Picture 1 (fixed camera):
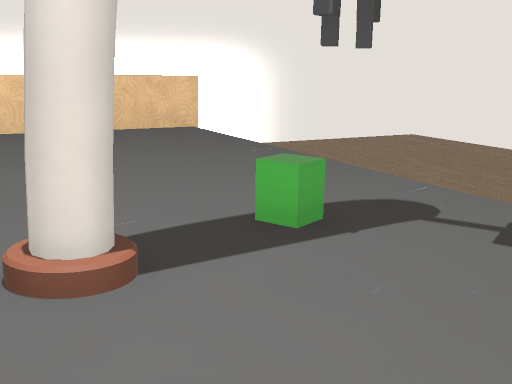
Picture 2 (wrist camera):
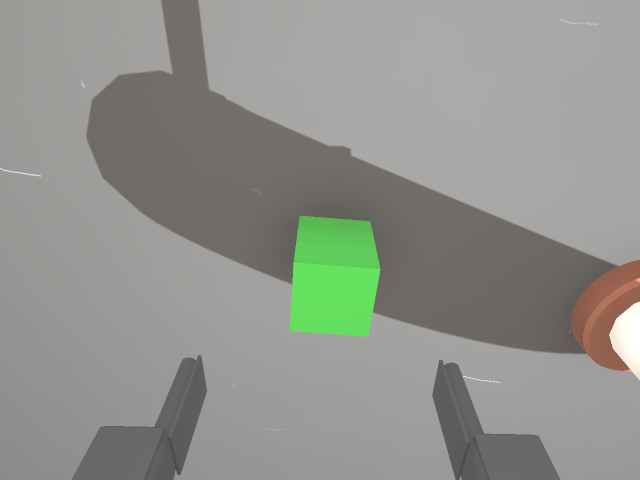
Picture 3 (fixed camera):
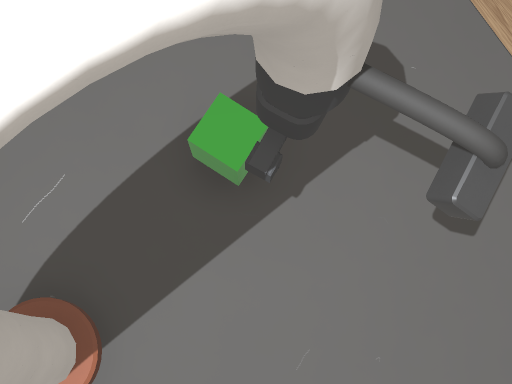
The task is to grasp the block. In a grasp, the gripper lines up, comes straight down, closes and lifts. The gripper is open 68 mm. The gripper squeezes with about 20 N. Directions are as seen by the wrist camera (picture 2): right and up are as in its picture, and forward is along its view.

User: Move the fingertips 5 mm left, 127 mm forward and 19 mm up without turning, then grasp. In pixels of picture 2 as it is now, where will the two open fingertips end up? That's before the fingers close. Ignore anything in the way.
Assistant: (254, 273) and (368, 275)

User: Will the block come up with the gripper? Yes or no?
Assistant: No
